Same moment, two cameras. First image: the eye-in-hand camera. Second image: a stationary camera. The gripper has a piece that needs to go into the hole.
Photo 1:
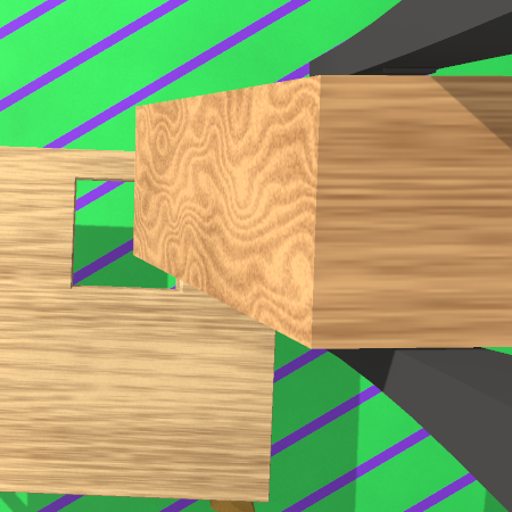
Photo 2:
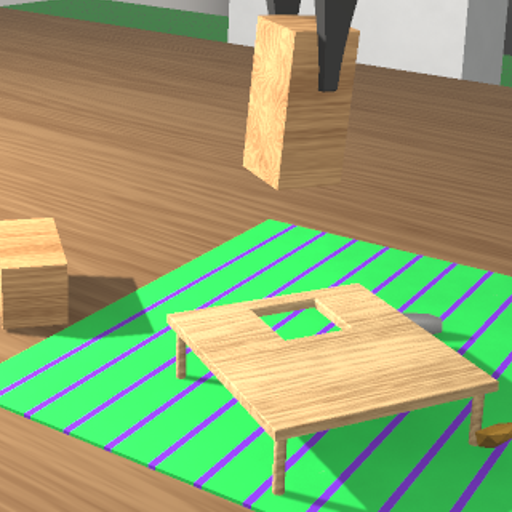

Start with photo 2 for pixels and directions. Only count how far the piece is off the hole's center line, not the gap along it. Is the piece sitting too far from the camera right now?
Yes
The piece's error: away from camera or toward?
Away from the camera.
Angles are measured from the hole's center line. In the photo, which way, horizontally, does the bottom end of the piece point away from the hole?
Left
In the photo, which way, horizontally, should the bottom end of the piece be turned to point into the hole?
Right
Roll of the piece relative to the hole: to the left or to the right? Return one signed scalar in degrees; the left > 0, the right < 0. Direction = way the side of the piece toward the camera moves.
-2
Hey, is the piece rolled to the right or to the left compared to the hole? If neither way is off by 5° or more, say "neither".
neither
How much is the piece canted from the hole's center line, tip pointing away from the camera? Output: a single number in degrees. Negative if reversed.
2
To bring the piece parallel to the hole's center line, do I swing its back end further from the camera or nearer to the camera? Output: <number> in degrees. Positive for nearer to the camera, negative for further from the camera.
-2
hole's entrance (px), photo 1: x=128, y=235
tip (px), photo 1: x=207, y=181
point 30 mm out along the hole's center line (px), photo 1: x=156, y=242
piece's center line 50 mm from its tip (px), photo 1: x=334, y=198
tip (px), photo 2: x=290, y=175
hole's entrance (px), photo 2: x=300, y=318
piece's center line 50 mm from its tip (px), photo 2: x=302, y=74
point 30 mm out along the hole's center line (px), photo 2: x=303, y=260
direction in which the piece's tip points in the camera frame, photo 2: [-0.09, 0.96, 0.28]
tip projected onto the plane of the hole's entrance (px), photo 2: x=284, y=304
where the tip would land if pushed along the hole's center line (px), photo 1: x=131, y=183
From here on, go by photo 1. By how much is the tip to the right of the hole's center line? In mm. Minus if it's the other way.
1.0
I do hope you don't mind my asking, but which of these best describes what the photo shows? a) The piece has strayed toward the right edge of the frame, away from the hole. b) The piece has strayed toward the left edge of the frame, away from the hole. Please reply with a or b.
a
